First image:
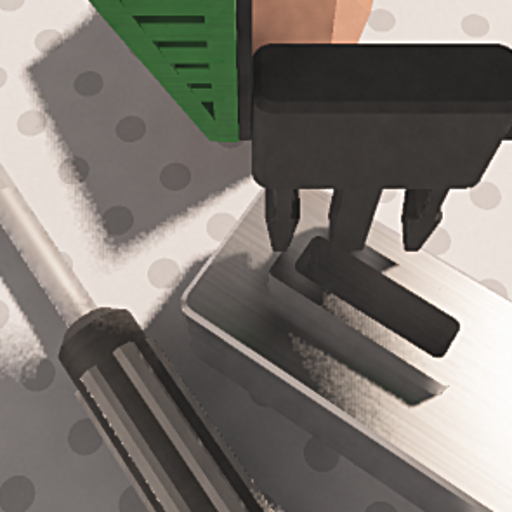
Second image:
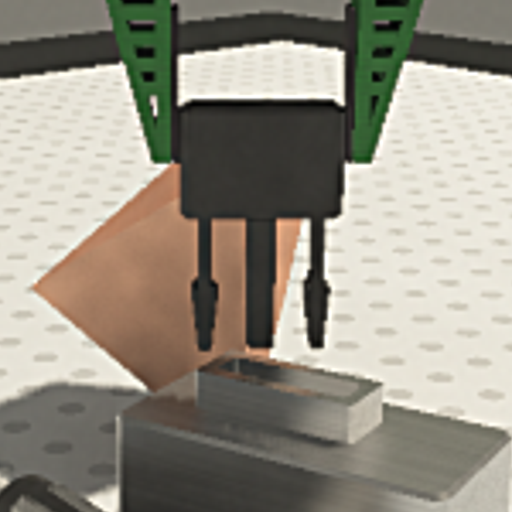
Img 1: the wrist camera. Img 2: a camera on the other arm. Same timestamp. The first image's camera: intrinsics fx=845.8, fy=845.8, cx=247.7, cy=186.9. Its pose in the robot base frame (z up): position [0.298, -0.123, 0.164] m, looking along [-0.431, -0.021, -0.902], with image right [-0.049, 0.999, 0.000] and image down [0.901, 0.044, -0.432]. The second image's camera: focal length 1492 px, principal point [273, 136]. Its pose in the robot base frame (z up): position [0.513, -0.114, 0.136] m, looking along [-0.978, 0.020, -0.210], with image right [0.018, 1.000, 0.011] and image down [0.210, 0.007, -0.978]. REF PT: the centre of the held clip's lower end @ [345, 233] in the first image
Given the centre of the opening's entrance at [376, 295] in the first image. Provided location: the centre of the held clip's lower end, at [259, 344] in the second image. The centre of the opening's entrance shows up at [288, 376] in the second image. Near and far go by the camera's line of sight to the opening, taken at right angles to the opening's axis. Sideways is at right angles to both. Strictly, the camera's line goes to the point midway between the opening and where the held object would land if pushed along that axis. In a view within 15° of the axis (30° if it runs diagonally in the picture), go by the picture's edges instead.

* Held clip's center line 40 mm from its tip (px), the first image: [380, 102]
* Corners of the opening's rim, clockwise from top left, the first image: [315, 232], [464, 323], [441, 362], [291, 268]
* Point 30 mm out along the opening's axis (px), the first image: [408, 220]
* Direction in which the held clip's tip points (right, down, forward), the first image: [0.00, 0.43, 0.90]
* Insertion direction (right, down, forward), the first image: [0.00, 0.43, 0.90]
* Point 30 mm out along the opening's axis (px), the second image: [291, 218]
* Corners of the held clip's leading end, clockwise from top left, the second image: [197, 339], [320, 337], [323, 349], [197, 350]
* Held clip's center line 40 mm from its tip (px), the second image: [261, 137]
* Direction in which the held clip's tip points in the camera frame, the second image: [-0.01, 0.98, 0.21]
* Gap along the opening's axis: 3 mm
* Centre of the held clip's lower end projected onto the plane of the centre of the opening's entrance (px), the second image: [259, 358]
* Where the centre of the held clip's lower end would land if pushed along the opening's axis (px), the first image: [343, 239]

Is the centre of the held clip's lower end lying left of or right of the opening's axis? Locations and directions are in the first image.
Left

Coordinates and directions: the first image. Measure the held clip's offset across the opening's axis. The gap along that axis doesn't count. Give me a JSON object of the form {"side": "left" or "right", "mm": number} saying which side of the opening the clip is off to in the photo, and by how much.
{"side": "left", "mm": 8}

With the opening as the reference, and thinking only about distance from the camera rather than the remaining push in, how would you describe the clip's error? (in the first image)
Further from the camera than the target

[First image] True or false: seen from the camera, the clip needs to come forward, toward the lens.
True

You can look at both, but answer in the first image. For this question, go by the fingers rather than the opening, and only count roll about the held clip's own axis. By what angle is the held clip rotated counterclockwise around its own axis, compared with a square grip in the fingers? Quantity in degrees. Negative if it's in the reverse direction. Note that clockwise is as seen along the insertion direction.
0

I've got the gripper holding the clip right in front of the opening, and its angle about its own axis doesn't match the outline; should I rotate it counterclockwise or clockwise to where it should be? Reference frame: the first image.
Rotate it 34° clockwise.
